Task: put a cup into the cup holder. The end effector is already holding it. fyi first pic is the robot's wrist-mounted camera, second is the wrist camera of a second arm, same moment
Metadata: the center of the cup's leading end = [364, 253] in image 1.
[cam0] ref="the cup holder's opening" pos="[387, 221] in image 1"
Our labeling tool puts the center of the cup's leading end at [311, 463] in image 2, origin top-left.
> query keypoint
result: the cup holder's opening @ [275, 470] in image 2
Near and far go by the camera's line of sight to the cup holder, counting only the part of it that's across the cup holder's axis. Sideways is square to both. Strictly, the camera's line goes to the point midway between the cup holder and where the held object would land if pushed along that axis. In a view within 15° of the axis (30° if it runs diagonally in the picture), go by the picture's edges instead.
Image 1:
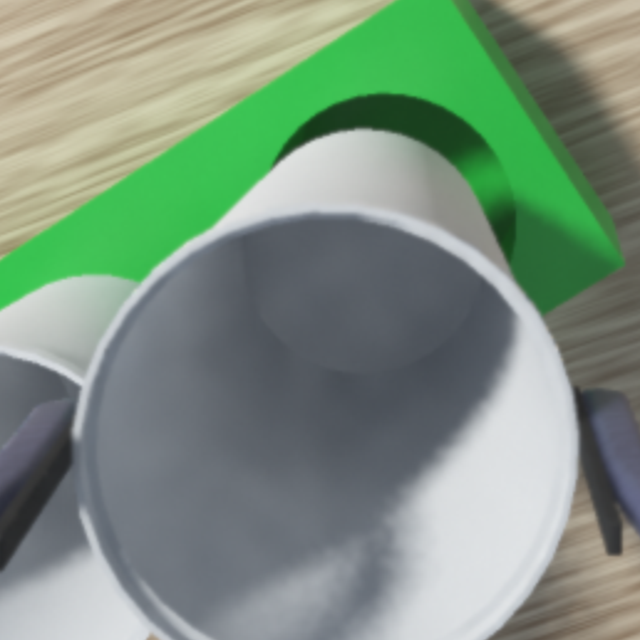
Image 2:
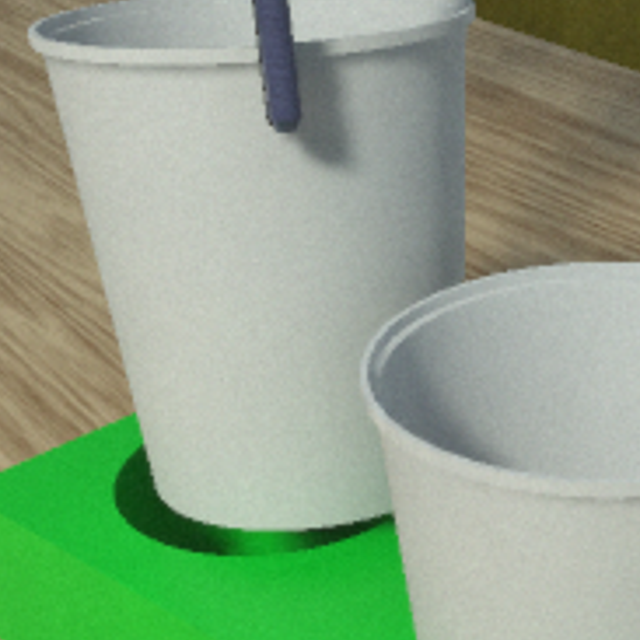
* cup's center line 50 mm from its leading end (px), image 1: [344, 361]
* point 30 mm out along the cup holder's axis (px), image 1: [363, 271]
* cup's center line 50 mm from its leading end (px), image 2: [277, 181]
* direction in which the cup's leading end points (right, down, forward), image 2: [0.03, 0.90, 0.43]
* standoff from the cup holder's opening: 2.9 mm
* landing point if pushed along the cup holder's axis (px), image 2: [313, 477]
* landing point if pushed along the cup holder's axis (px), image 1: [367, 248]

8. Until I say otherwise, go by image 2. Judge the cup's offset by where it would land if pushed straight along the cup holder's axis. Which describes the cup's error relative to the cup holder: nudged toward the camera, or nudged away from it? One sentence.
It's nudged toward the camera.

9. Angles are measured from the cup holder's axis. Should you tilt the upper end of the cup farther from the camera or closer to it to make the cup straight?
closer

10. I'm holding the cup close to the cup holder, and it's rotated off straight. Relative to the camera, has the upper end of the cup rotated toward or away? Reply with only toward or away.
away

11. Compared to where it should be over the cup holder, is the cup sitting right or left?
right

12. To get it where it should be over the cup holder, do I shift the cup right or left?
left

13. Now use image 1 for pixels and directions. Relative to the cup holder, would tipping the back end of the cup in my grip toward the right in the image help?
No
